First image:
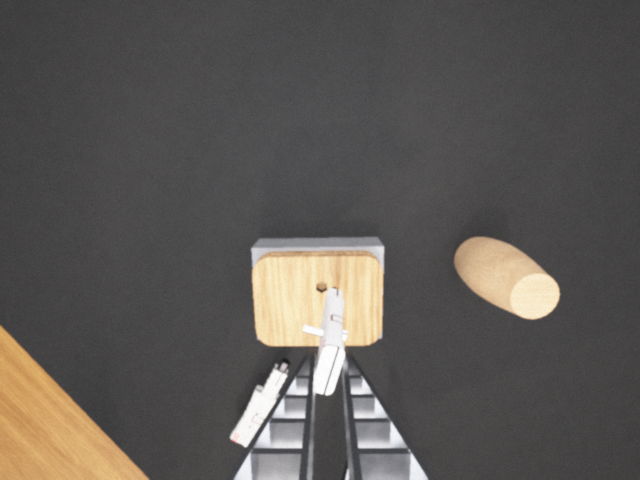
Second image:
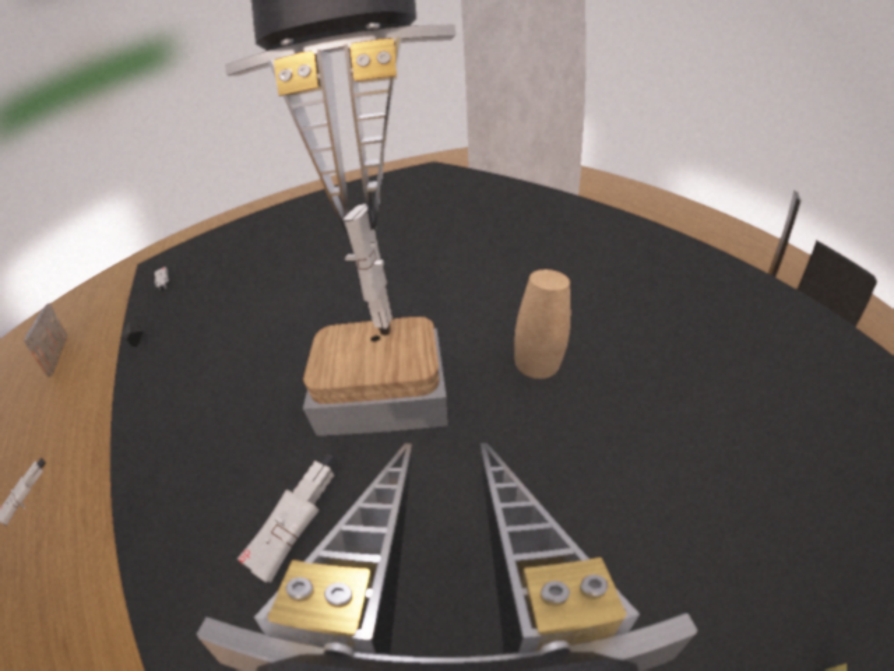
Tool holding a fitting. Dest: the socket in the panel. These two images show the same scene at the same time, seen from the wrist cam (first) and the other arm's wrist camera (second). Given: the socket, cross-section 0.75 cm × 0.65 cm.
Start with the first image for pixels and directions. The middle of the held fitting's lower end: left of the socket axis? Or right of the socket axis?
right

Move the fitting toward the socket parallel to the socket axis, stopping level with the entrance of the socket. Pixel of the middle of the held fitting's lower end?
(333, 288)

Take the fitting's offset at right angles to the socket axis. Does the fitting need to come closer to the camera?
Yes.

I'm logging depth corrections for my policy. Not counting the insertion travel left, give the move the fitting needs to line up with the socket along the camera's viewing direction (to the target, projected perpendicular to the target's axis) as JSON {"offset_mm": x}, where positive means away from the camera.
{"offset_mm": -1.1}

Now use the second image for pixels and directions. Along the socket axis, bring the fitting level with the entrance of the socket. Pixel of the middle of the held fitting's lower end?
(386, 338)

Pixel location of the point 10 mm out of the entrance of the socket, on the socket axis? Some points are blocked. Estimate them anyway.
(372, 325)

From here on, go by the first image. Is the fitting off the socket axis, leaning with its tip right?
yes

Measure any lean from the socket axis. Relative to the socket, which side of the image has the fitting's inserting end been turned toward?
Right

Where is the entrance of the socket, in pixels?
(321, 287)

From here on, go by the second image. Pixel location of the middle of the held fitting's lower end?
(385, 332)

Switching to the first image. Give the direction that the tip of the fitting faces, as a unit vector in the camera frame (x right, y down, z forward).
[0.07, -0.23, 0.97]

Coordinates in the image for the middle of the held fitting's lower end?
(333, 291)

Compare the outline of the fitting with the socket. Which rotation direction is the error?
Clockwise

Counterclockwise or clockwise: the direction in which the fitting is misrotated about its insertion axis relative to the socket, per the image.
clockwise

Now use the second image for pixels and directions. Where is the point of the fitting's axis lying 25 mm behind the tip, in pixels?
(377, 297)

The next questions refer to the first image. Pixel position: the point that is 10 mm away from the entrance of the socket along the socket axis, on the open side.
(321, 293)

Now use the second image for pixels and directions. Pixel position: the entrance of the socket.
(375, 338)

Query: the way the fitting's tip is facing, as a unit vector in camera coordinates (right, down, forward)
[0.10, 0.77, 0.63]

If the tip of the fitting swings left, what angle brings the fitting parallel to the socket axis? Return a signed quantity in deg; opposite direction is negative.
+3

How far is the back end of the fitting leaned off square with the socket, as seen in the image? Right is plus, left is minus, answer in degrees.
-3°
